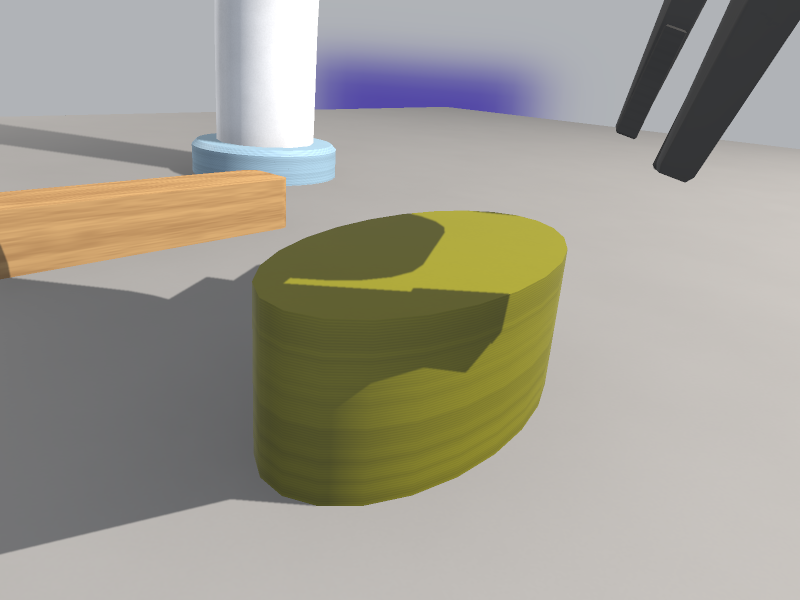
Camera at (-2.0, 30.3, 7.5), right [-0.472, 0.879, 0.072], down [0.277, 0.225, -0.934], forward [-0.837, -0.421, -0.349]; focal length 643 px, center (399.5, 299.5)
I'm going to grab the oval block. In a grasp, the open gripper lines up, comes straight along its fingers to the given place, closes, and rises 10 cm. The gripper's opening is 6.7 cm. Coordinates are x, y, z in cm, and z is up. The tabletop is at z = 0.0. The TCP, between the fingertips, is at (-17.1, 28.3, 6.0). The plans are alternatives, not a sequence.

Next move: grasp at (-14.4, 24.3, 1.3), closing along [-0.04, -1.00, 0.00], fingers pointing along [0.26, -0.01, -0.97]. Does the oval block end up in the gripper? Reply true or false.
true

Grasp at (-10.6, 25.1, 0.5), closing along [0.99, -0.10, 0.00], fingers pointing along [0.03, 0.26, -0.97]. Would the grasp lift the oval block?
No.

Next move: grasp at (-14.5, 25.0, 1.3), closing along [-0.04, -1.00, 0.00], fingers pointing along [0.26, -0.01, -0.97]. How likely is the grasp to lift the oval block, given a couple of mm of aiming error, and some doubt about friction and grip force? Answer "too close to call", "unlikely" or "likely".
likely

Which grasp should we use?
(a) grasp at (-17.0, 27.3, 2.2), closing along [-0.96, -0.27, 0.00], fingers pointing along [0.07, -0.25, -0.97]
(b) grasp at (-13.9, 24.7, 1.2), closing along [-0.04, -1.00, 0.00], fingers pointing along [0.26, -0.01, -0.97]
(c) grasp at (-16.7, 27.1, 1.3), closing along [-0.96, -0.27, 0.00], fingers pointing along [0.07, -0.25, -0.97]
(b)

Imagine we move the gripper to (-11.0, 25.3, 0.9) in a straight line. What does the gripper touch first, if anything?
The oval block

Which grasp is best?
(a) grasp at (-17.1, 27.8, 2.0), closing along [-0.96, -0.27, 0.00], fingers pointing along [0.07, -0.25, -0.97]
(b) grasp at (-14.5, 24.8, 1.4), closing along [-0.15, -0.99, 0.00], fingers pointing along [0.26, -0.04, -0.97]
(b)

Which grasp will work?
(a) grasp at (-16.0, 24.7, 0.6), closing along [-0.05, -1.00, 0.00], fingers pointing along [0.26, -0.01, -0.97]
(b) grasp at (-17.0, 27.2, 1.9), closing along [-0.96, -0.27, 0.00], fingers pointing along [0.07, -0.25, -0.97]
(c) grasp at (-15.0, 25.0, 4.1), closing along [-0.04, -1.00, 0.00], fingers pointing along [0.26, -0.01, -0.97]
(a)

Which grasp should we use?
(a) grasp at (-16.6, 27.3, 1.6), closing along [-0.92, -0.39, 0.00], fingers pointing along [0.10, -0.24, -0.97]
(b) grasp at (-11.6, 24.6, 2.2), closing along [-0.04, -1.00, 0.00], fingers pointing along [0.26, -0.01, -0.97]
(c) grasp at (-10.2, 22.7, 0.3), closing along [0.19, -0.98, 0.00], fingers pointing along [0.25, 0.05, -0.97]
(b)
